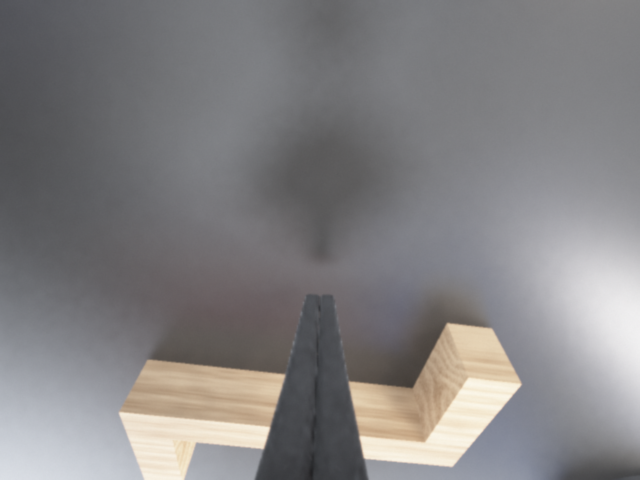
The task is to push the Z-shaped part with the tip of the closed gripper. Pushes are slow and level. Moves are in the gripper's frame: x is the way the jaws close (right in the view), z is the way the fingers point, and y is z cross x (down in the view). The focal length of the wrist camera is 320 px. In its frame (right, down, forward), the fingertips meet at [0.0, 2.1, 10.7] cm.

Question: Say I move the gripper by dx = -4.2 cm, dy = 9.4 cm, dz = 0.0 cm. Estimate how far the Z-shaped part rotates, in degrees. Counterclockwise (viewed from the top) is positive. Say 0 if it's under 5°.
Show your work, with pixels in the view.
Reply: The push goes from [319, 302] to [233, 437].
In the view, it goes mostly down.
The center of mass is at [299, 412]. Projected to the push's height, it's at [298, 416].
The push's line passes left of the center of mass.
Pushing down, left of the center of mass, turns it counterclockwise.
Answer: 22
